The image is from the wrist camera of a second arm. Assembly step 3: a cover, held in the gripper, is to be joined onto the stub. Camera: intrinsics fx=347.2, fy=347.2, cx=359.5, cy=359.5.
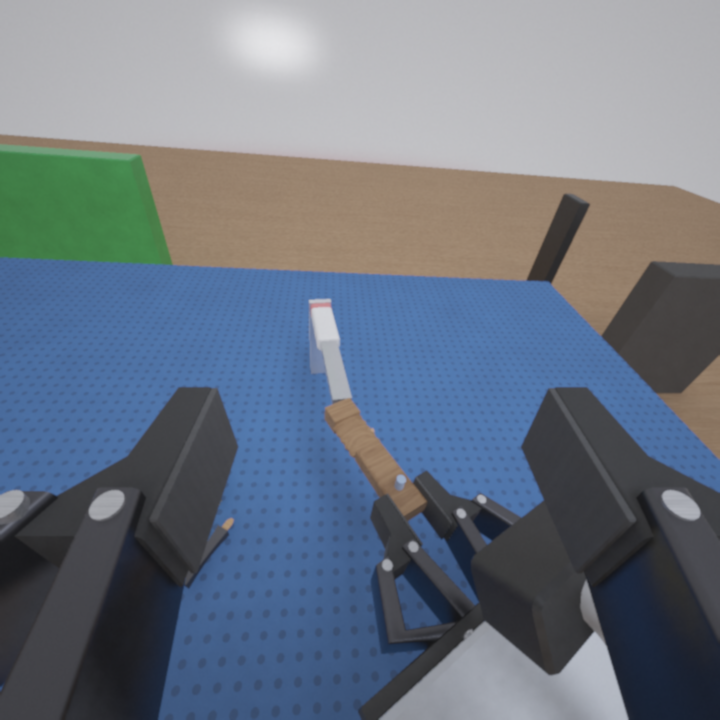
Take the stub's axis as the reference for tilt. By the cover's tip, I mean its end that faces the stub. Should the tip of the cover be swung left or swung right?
It should be swung right.

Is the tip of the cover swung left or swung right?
It's swung left.

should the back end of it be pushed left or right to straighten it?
left

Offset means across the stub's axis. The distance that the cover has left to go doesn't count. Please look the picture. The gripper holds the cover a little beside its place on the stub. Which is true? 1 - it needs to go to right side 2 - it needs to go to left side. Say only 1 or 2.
1

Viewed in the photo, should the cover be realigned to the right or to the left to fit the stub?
Right

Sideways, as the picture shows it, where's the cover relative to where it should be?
Too far left

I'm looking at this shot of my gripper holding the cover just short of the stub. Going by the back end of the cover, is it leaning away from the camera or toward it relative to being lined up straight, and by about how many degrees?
Away from the camera, 5°

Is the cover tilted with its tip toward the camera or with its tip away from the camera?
It's tilted 5° with its tip toward the camera.
